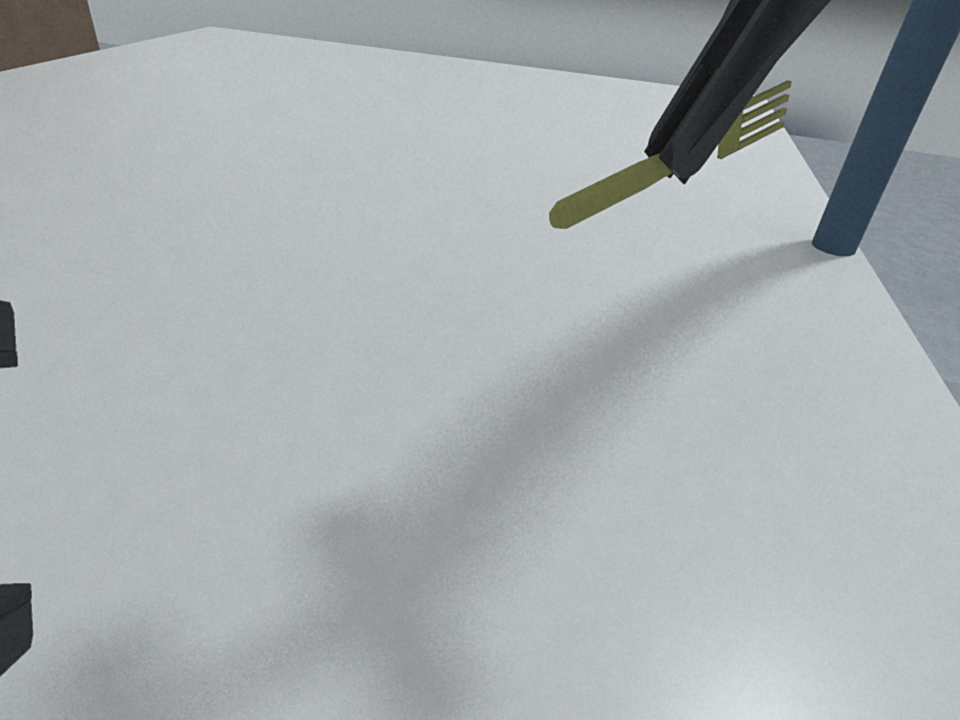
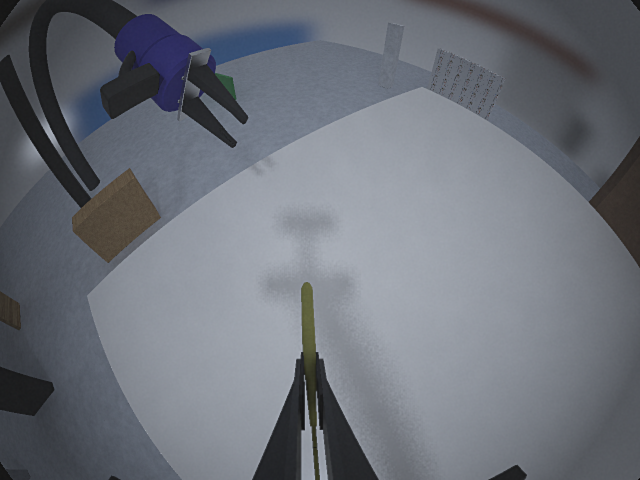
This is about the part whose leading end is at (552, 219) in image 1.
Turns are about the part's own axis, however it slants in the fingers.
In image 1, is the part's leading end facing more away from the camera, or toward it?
toward

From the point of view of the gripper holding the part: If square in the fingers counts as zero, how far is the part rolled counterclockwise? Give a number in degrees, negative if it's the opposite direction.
0.0

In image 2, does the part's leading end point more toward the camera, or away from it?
away
